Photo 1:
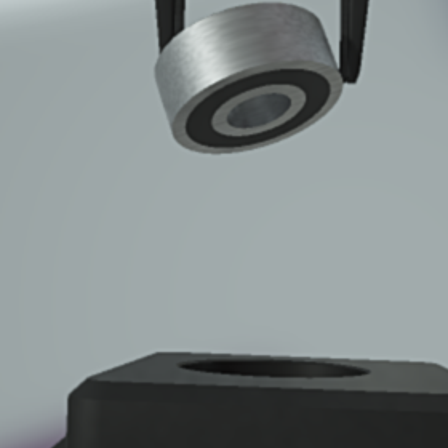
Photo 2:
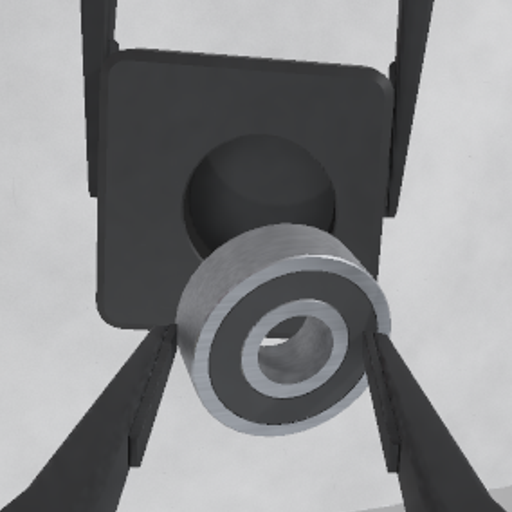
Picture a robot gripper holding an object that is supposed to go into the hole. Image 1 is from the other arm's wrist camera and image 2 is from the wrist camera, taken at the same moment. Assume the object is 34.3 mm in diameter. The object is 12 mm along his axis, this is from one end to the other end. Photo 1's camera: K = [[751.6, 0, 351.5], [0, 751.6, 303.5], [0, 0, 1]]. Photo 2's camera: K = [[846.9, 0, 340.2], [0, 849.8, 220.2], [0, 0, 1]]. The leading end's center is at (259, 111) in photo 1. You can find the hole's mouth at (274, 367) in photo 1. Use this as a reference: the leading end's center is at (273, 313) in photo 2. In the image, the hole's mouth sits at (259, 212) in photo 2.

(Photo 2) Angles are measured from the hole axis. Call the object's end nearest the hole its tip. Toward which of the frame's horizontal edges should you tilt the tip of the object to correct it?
Toward the bottom edge
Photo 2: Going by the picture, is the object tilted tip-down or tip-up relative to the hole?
tip-up
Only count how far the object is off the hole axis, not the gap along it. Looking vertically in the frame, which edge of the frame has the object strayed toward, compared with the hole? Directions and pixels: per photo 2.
The bottom edge
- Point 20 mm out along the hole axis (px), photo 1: (279, 258)
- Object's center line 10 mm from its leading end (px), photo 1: (243, 65)
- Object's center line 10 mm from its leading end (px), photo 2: (292, 344)
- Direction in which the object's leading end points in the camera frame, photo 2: [-0.37, -0.41, 0.83]
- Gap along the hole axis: 48.6 mm
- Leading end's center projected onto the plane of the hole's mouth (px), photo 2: (281, 244)
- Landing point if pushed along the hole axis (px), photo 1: (247, 362)
